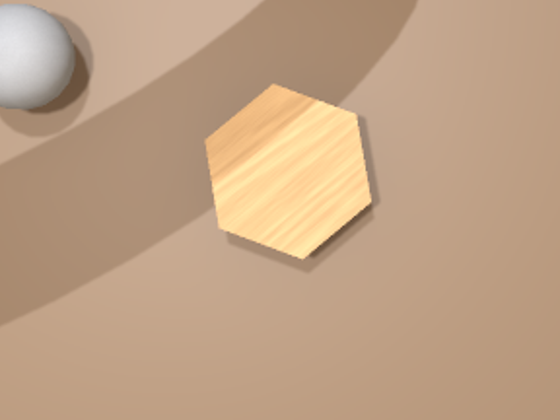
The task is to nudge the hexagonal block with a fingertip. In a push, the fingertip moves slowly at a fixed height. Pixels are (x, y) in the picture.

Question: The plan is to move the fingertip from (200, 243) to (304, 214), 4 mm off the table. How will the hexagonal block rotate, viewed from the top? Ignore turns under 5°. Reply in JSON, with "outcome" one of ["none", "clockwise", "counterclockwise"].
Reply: {"outcome": "counterclockwise"}
